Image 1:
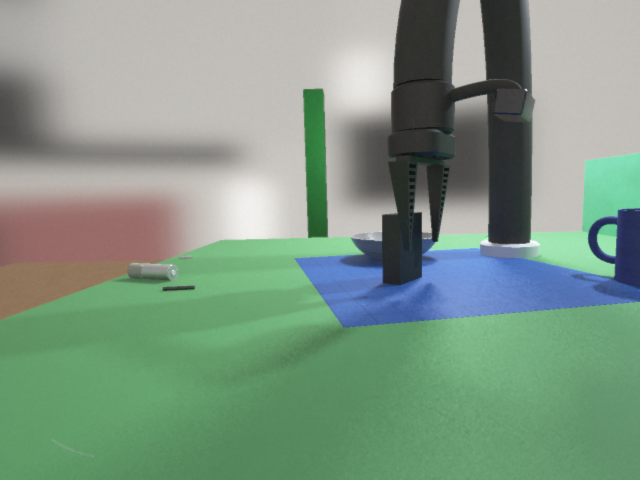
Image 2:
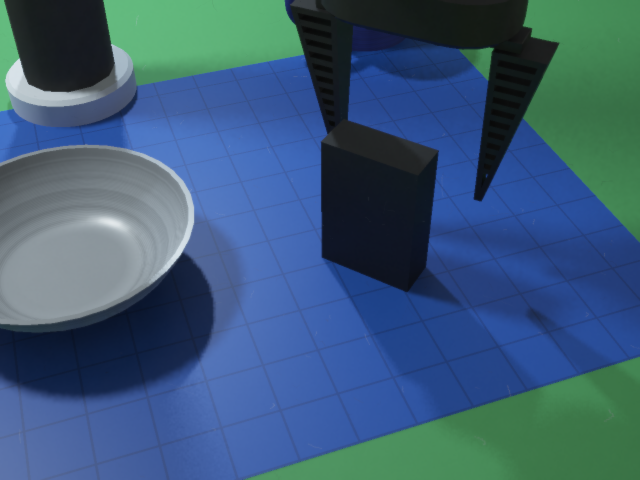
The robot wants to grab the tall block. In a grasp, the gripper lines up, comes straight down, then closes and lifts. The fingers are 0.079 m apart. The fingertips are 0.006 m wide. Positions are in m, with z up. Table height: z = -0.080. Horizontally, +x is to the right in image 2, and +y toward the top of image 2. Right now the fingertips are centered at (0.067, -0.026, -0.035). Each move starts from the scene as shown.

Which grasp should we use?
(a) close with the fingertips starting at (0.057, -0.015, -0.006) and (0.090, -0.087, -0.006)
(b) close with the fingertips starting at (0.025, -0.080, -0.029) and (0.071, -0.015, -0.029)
(b)
